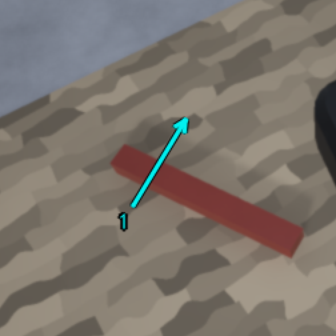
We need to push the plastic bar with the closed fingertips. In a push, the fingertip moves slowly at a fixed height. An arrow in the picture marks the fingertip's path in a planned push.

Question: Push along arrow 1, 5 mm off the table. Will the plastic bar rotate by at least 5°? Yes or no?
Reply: Yes
